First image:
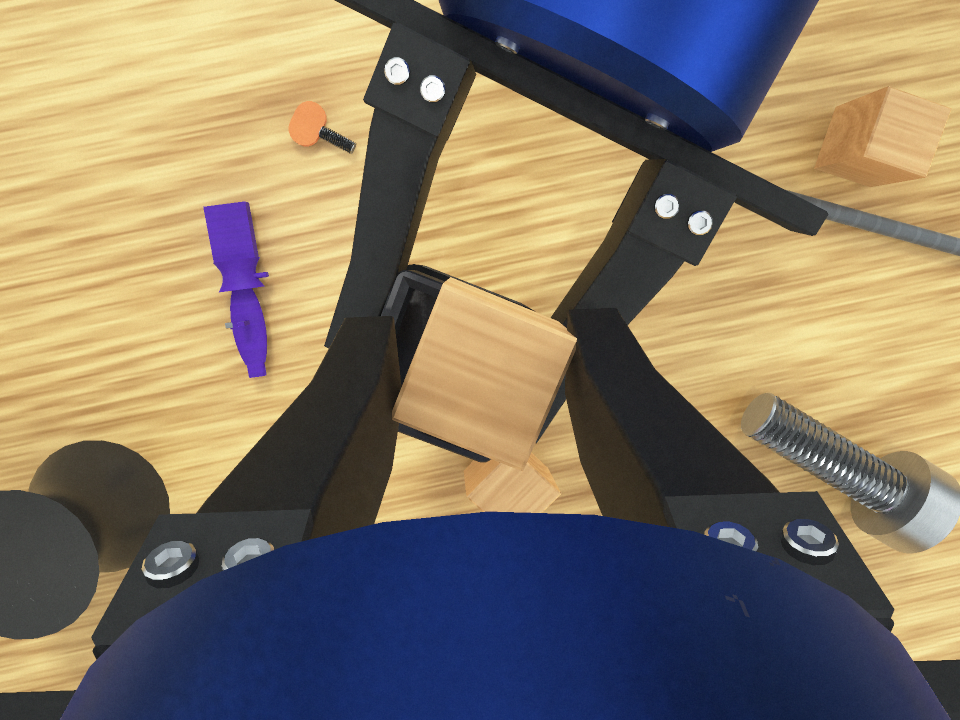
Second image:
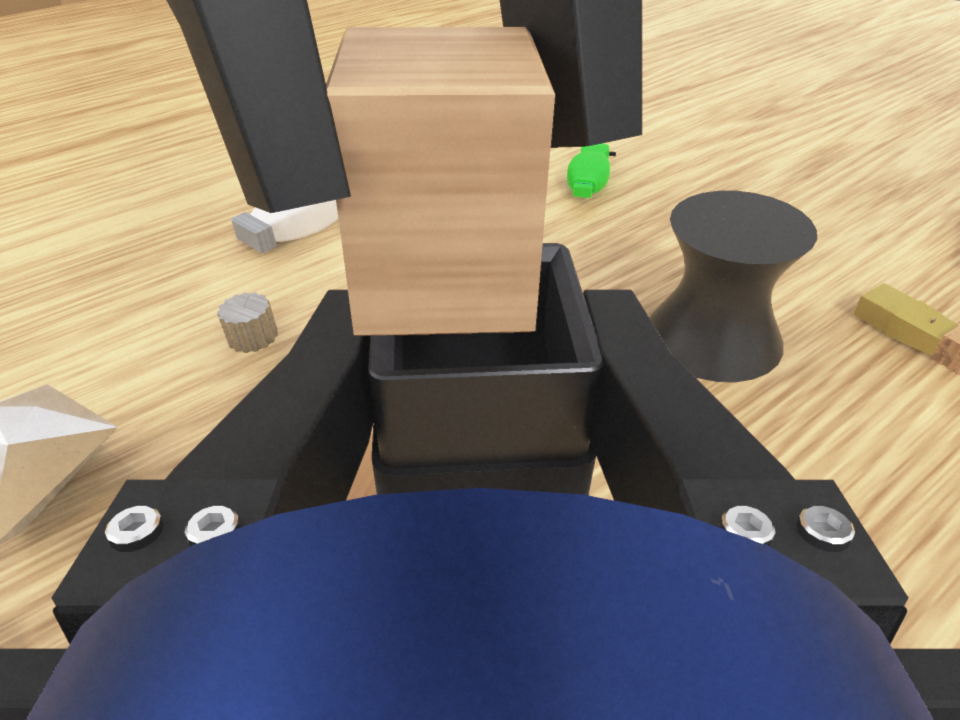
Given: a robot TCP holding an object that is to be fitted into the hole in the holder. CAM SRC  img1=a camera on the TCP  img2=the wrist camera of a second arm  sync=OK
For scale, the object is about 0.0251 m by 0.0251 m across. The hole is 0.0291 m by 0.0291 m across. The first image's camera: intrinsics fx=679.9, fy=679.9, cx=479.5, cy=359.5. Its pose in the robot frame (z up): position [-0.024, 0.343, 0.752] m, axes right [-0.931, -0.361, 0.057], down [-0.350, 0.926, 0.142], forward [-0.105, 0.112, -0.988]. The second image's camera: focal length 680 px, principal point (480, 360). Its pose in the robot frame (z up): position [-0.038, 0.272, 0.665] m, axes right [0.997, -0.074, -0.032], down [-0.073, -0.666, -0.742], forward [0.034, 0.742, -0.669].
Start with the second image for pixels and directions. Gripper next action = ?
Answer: Move the object 6 mm right and 8 mm farther from the camera. Then push it straight in.
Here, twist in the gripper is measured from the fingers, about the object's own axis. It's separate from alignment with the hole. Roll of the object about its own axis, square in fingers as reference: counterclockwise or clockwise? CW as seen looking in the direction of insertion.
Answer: Clockwise
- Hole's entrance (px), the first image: (445, 368)
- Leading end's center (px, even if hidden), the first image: (482, 352)
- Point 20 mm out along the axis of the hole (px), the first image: (441, 382)
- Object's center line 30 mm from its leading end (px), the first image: (483, 376)
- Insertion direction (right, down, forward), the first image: [-0.02, -0.13, 0.99]
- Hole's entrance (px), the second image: (480, 301)
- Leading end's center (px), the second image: (443, 286)
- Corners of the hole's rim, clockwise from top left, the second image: (396, 257), (551, 252), (579, 354), (392, 361)
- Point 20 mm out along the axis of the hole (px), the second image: (481, 195)
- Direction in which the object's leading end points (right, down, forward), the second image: [-0.01, 0.76, 0.64]
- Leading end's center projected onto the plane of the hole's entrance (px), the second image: (445, 330)
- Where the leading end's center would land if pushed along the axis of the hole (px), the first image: (481, 347)
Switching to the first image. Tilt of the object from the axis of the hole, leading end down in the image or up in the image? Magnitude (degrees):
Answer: Up, 1.3 deg
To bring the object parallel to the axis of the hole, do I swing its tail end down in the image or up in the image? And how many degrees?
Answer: Up, 1.3 deg
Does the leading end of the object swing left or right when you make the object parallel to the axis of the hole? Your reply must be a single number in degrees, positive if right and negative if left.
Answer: -0.8
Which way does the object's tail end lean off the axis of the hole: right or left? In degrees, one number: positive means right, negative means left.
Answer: -0.8
